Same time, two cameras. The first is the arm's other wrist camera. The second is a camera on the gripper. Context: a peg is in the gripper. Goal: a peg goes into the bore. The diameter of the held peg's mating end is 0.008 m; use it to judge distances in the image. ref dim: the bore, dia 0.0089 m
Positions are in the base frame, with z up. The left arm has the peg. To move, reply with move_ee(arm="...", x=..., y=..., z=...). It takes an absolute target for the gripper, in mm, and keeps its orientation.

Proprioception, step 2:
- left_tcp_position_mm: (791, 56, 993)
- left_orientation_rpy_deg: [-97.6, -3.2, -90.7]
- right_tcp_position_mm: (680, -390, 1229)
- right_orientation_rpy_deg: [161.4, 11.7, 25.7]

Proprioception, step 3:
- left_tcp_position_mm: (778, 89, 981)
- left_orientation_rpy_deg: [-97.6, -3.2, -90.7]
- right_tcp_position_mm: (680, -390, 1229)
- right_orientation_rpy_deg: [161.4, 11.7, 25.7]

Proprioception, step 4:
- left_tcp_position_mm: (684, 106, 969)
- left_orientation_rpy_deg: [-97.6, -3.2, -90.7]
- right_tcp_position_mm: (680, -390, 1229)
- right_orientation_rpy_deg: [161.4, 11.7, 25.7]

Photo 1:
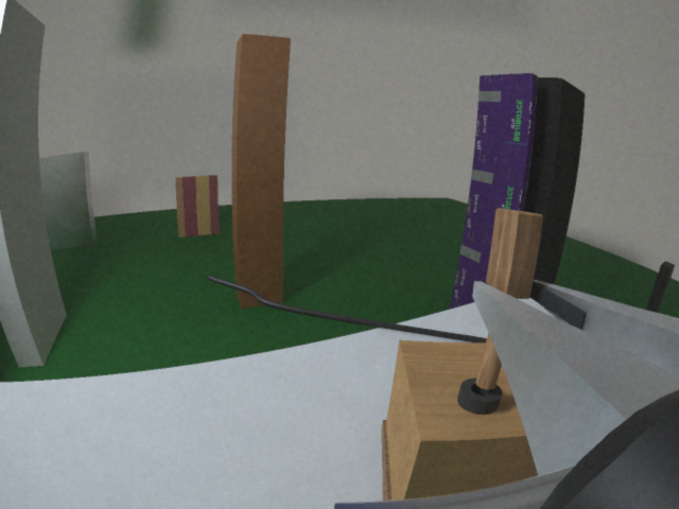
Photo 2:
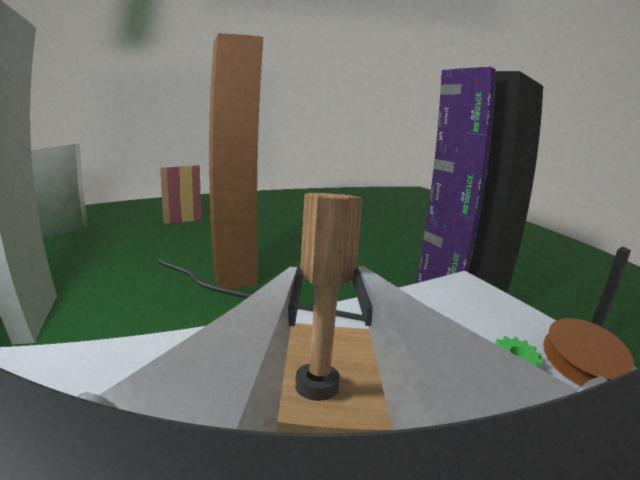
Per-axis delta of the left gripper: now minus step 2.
(-107, 50, -24)

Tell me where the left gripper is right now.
(684, 106, 969)
